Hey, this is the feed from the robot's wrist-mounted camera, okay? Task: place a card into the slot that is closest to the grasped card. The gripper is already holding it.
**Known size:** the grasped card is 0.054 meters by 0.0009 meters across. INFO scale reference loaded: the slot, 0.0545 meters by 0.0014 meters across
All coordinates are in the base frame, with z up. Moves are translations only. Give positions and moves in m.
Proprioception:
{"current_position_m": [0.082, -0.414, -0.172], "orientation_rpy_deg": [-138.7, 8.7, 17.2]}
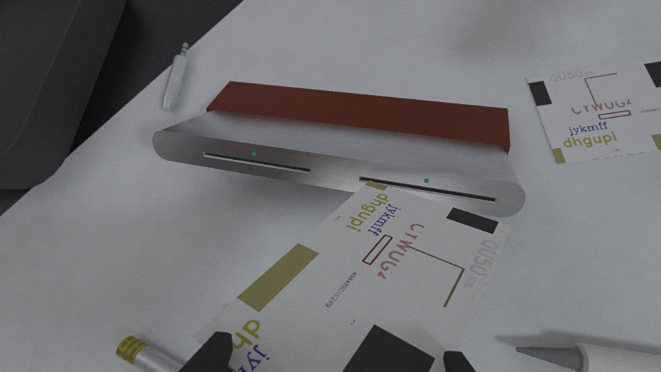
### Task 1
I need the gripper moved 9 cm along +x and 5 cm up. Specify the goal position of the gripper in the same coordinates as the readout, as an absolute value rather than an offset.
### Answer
[0.172, -0.414, -0.122]
